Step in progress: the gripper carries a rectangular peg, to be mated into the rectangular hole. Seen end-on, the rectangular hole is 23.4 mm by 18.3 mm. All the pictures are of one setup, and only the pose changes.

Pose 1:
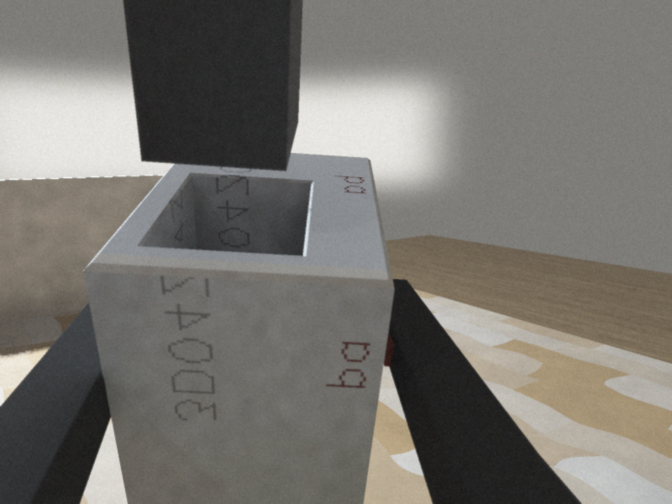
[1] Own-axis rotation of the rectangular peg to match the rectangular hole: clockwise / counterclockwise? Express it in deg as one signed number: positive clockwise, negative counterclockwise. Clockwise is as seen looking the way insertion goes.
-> 0

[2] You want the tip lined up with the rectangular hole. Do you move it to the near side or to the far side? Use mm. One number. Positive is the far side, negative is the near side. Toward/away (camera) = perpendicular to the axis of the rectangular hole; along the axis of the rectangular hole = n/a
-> 0

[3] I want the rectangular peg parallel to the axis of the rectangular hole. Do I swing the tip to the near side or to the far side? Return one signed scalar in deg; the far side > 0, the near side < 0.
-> 0

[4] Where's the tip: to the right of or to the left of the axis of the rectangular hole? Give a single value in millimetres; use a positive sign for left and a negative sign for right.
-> 1

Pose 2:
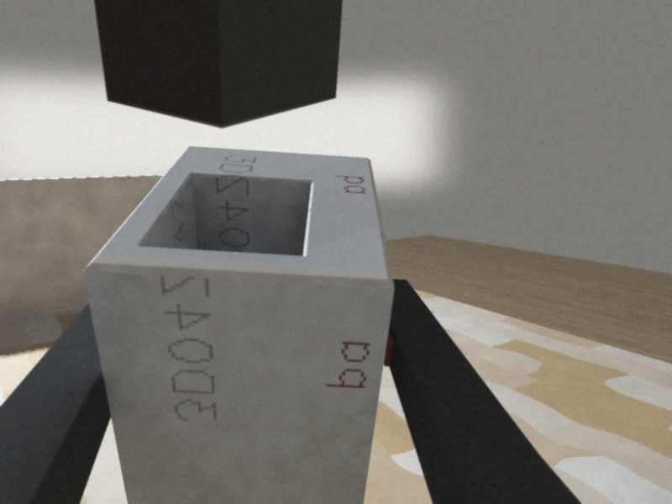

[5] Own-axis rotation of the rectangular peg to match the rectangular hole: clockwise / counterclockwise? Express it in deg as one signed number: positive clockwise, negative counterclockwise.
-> -30

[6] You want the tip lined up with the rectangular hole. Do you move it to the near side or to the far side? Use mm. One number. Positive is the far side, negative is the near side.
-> 4

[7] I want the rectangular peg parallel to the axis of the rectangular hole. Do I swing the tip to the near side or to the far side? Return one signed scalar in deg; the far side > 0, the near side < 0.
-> 1

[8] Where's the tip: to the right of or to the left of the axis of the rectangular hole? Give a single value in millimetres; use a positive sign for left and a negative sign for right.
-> 1

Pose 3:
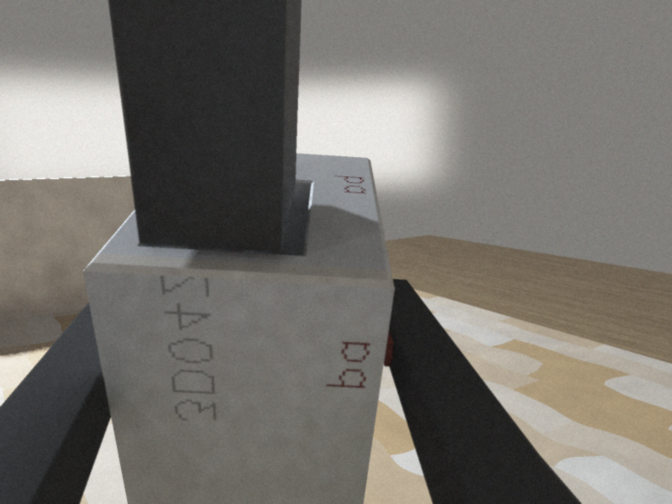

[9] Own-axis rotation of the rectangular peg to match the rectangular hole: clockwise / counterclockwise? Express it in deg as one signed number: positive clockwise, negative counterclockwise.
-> 0

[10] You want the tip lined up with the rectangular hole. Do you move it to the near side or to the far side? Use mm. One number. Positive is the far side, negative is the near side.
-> 3

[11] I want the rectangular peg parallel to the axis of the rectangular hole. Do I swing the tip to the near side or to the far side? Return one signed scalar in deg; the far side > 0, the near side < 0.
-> 0

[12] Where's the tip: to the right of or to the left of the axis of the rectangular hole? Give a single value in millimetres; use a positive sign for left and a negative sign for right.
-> 1

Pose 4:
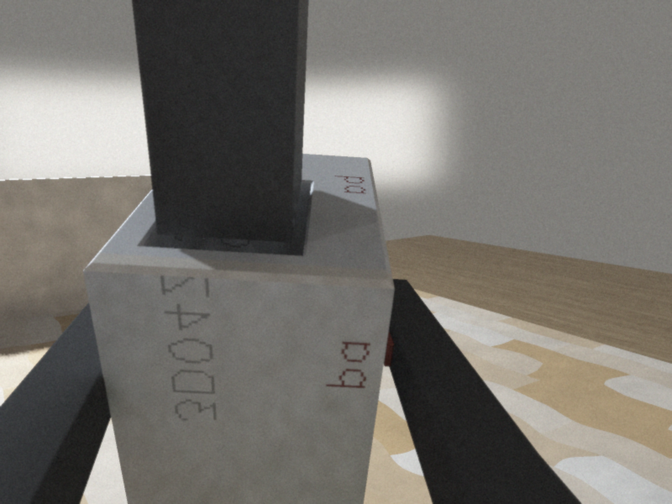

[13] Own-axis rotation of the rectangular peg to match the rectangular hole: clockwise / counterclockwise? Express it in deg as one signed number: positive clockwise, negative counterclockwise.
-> 0

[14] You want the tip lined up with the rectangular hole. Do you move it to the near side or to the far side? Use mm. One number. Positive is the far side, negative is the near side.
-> 0

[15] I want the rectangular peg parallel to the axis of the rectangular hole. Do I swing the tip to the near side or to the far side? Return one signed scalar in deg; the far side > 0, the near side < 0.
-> 0

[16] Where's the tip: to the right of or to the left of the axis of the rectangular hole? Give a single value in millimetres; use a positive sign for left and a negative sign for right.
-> 0

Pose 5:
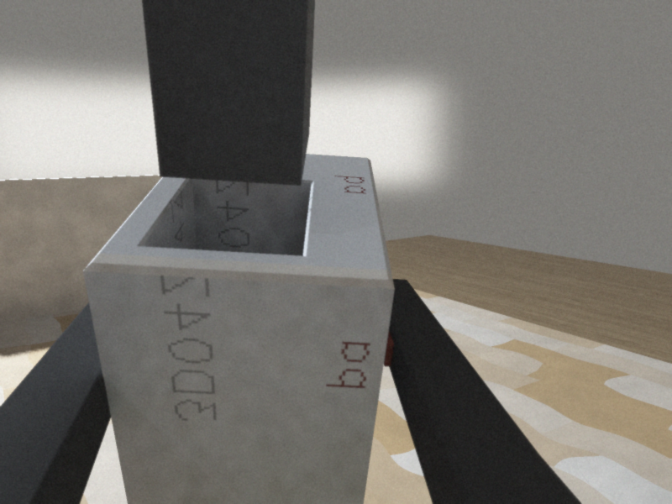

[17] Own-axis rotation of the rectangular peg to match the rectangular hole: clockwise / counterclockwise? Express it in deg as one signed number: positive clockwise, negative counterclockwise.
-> 0

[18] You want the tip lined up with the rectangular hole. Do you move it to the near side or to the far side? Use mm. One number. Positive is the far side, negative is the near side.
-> 0

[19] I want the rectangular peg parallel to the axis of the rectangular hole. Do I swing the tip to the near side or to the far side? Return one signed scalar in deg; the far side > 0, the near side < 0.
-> 0

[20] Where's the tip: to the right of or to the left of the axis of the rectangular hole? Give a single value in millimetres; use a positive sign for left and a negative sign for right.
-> -1

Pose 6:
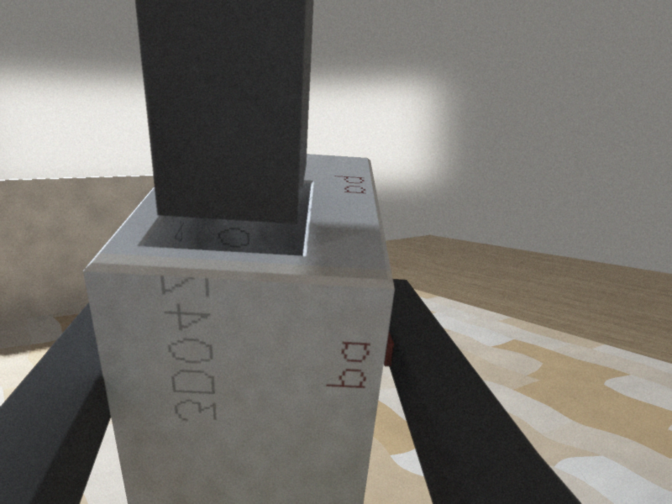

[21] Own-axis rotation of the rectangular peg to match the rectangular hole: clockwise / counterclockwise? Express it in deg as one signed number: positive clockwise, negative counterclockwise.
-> 0

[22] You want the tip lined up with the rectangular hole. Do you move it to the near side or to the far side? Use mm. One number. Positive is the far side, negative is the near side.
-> 1

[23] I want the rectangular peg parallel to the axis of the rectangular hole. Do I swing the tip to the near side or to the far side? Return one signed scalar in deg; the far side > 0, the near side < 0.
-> 0

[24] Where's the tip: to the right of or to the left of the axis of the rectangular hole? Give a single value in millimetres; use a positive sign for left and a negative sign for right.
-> 0

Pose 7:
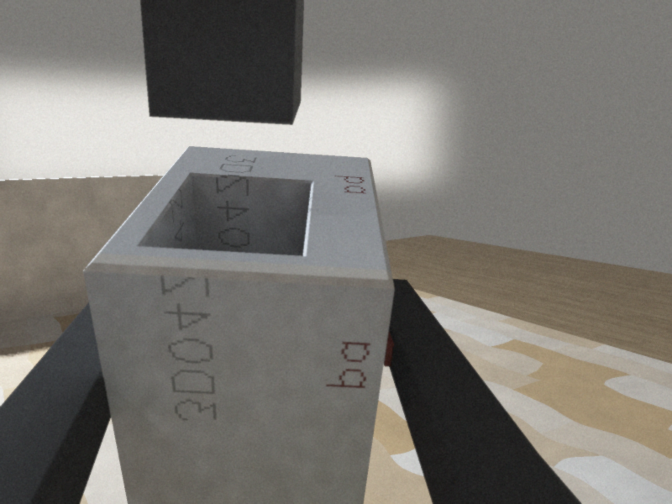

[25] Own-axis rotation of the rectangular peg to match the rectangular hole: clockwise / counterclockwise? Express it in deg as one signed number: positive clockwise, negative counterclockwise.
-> 1

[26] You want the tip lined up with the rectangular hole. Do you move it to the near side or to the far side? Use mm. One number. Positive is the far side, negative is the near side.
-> -3

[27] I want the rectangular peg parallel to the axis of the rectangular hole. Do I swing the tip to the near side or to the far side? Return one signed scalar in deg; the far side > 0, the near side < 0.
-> 6

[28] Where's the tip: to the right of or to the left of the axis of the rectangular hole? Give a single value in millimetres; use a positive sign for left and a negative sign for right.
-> 0

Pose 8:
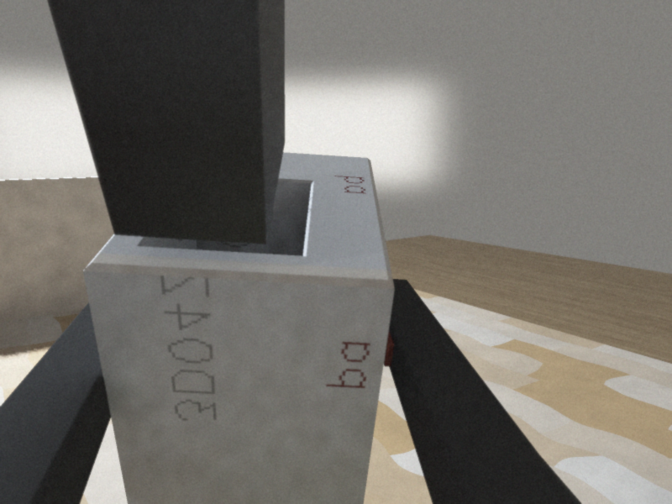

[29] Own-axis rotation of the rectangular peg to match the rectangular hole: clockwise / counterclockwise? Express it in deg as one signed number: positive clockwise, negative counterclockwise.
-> 0

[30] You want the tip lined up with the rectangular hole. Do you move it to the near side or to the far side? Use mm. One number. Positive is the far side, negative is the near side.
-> 6

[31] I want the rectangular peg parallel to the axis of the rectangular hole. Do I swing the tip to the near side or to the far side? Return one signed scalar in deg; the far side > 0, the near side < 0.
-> -13

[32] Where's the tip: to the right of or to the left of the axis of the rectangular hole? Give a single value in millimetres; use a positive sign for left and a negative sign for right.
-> 3
